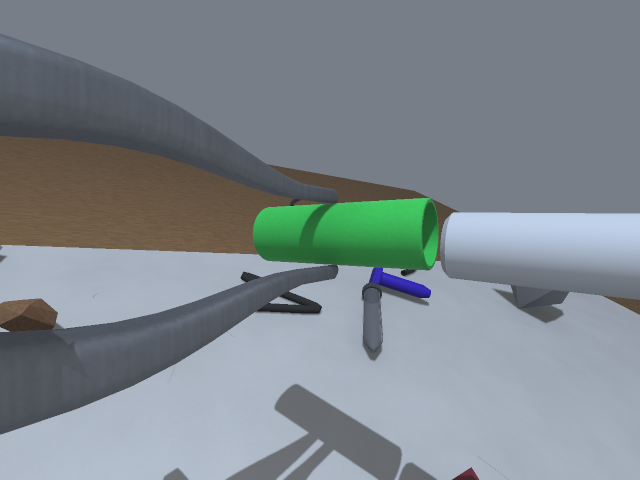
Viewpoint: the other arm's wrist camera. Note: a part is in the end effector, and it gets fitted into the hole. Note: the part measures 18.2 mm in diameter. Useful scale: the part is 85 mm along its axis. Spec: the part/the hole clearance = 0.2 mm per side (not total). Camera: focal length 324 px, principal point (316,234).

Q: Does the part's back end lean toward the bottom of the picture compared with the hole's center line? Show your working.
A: Leading end at (447,244)
30 mm back along its center line: (586,253)
If it were straight, that would be at (585,247)
The difference has a component of 6.0 px toward the bottom of the picture
At about 4.39 px/mm, that's 6.0 / 4.39 = 1.4 mm
Its back end leans asin(1.4 / 30) = 3° that way, so its leading end points toward the top of the picture
Final answer: Yes
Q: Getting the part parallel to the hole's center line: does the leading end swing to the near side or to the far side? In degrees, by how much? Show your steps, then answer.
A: Leading end at (447,244)
30 mm back along its center line: (586,253)
If it were straight, that would be at (585,247)
The difference has a component of 0.6 px to the near side
At about 0.71 px/mm, that's 0.6 / 0.71 = 0.8 mm
Its back end leans asin(0.8 / 30) = 2° that way, so its leading end points to the far side
Final answer: Near side, 2°
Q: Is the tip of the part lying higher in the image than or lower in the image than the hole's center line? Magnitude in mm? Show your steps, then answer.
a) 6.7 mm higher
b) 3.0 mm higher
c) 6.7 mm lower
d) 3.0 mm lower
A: Leading end at (447,244), hole at (430,234)
Gap along the axis ≈ 4.6 mm
Pushed straight in, it lands at (429,244)
Its miss has a component of 10.5 px toward the bottom of the picture
Scale that way ≈ 3.47 px/mm
Offset = 10.5 / 3.47 = 3.0 mm
Final answer: d
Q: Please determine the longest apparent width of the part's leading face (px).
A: 54 px
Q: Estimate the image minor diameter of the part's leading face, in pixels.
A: 13 px
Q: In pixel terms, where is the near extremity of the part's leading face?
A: (440,245)
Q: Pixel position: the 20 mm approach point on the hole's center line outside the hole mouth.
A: (511,234)
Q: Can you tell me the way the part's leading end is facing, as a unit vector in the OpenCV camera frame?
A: [-0.82, -0.05, 0.56]
